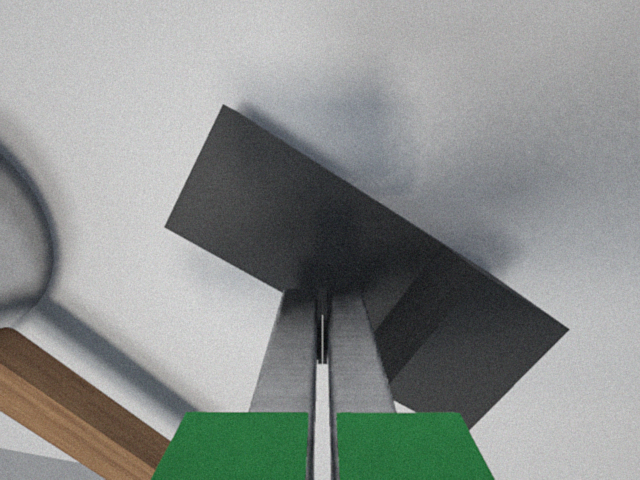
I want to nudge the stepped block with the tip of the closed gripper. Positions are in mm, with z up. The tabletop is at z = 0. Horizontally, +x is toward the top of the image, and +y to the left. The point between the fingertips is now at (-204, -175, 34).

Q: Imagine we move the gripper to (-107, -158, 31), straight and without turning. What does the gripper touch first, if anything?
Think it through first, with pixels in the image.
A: Path of the gripper's tip: (322, 307) to (268, 18)
Height above the table: 34 mm to 31 mm
Nothing is in the way.
Answer: Nothing

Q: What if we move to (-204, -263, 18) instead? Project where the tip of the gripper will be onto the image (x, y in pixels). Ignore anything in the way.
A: (520, 290)

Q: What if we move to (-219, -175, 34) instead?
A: (322, 339)
